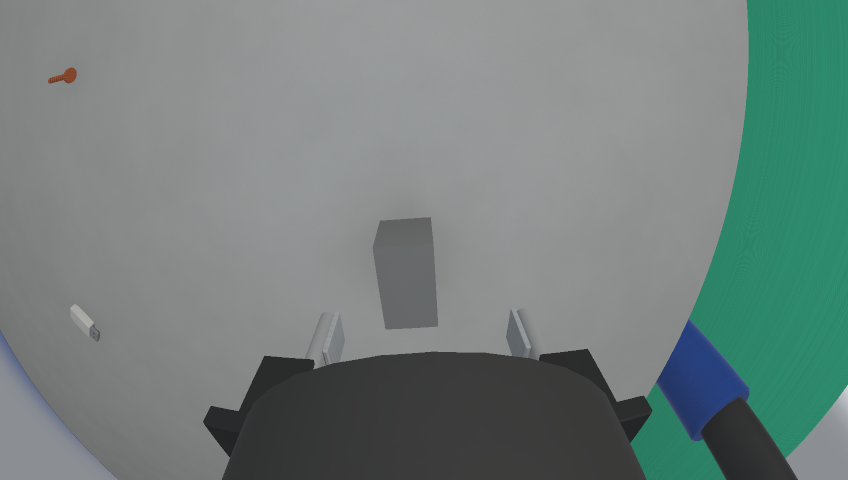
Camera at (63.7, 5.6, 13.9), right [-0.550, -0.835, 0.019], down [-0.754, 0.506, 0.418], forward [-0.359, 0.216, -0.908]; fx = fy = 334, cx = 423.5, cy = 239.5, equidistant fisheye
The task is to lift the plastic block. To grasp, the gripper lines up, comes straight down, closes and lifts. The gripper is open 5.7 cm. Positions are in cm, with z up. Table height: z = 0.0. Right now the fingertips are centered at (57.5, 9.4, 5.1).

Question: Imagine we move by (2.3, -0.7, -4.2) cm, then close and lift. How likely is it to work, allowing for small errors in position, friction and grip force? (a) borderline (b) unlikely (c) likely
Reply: a
